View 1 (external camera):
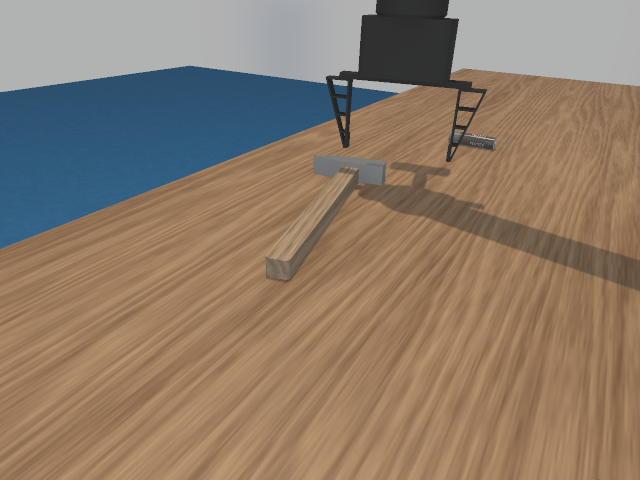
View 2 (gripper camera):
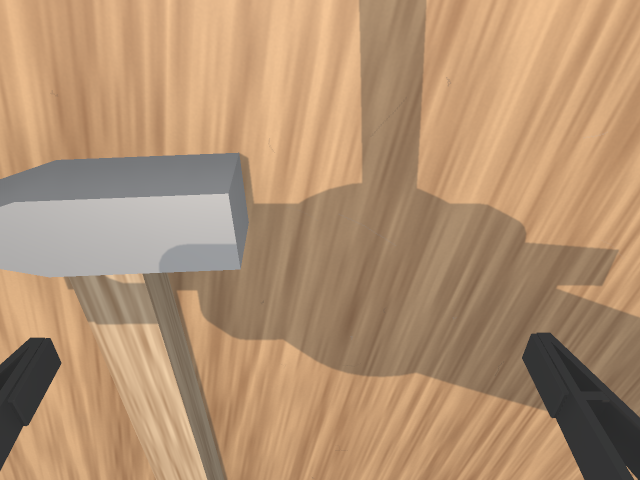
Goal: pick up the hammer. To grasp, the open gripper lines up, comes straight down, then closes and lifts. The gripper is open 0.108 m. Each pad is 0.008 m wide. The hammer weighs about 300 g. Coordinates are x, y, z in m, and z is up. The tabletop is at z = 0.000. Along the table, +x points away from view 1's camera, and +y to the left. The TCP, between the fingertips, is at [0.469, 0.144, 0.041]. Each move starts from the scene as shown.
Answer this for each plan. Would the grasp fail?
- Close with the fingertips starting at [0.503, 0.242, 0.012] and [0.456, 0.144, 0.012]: No
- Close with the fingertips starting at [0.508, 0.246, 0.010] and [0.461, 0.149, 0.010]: No
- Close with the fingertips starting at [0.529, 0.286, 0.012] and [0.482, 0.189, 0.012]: Yes
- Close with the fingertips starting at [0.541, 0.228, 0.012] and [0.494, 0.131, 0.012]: Yes
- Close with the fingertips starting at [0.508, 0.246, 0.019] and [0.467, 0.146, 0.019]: Yes
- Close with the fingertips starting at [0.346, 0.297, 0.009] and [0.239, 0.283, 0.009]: Yes
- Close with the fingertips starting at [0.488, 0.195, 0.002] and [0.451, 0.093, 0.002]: Yes
